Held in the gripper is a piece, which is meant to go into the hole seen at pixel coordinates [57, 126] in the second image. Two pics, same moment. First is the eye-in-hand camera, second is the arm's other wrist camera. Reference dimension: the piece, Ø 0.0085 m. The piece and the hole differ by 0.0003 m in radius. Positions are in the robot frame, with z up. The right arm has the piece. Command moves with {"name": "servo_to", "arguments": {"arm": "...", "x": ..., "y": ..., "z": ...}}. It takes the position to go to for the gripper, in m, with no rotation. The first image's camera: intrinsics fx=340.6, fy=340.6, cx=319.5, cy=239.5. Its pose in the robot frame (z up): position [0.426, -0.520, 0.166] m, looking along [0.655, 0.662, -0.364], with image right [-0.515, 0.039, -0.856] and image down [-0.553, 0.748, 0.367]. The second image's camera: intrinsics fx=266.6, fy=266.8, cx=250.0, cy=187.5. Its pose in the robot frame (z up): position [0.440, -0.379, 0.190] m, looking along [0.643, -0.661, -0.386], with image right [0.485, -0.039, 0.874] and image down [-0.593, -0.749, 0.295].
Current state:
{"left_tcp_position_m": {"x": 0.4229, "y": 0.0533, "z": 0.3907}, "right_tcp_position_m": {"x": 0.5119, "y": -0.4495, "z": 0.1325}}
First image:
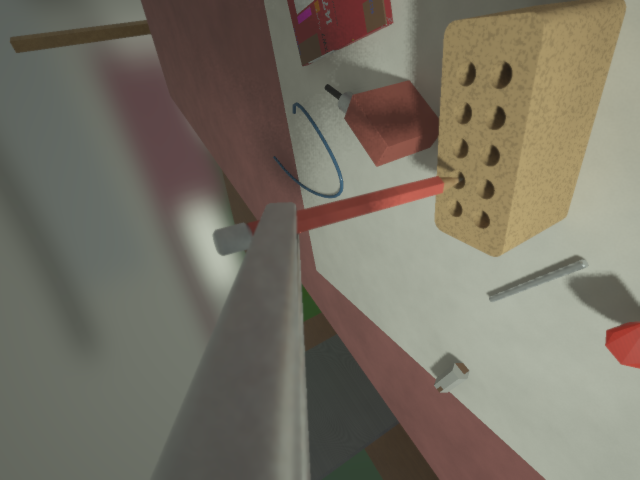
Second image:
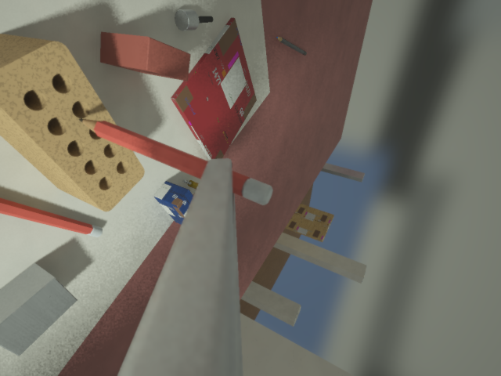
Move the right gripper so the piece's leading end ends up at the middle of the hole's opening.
{"name": "servo_to", "arguments": {"arm": "right", "x": 0.5016, "y": -0.4489, "z": 0.1305}}
